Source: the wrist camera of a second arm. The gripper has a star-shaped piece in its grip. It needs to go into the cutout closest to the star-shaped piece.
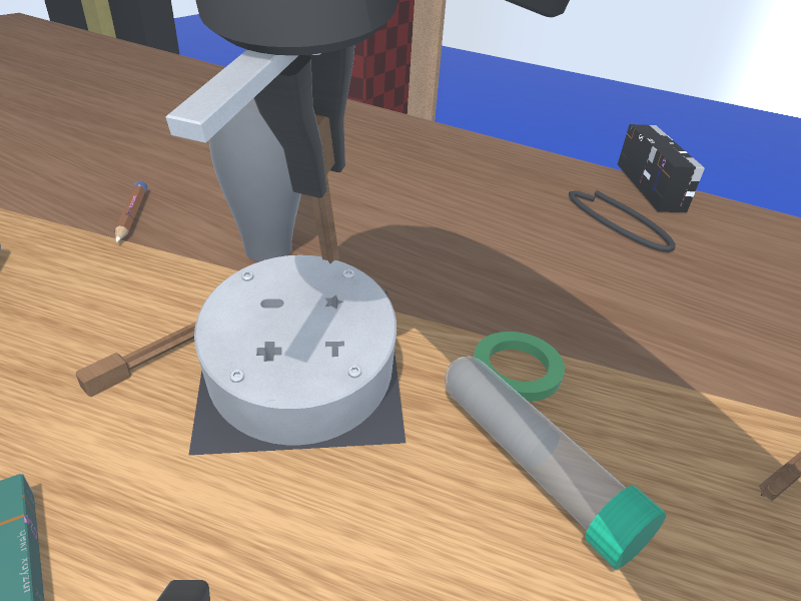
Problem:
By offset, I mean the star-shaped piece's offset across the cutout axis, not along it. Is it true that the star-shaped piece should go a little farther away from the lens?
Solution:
Yes

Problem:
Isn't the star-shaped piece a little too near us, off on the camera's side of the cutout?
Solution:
Yes

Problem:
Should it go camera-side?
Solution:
No.

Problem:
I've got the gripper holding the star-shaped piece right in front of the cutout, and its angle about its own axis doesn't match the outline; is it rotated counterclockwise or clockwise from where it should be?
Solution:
It's rotated 26.0° clockwise from where it should be.

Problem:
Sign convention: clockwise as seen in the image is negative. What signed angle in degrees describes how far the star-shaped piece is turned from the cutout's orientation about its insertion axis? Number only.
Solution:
-26.0

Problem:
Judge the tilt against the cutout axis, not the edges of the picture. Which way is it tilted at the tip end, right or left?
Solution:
right

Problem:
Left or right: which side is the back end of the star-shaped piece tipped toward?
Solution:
Left

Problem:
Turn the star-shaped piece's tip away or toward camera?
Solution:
toward

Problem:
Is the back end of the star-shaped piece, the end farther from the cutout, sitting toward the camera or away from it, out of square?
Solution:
Toward the camera
